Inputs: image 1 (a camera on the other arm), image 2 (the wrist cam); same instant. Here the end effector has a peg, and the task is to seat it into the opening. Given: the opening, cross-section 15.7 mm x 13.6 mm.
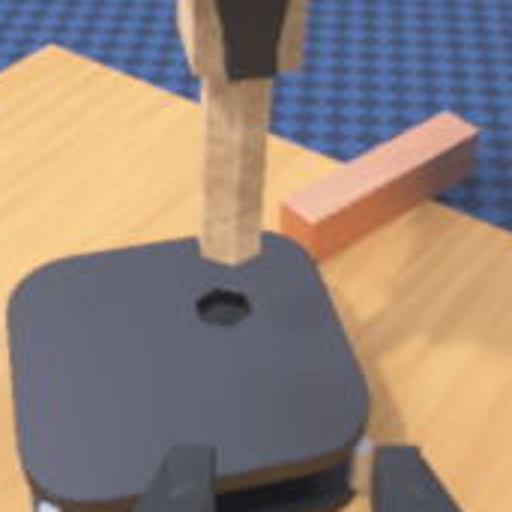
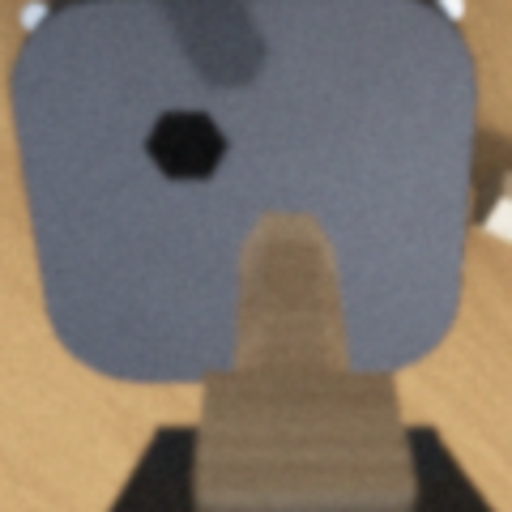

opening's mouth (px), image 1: (223, 306)
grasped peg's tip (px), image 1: (228, 244)
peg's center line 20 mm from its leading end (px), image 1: (232, 171)
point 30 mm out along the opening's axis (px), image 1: (219, 217)
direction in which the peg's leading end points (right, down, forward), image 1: [-0.08, 0.75, 0.65]
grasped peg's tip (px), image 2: (287, 249)
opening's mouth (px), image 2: (186, 146)
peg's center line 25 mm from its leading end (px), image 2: (291, 333)
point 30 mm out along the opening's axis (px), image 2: (176, 226)
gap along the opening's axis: 0.0361 m
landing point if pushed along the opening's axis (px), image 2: (282, 150)
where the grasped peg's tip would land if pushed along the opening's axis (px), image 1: (233, 354)
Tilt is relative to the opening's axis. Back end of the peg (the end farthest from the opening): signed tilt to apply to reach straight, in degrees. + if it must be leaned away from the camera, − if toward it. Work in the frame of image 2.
4°
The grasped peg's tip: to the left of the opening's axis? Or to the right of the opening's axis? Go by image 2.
right
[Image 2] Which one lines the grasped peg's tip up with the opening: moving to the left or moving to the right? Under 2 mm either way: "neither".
left
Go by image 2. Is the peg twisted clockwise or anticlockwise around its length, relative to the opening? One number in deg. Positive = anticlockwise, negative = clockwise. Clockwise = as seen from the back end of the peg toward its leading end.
-3
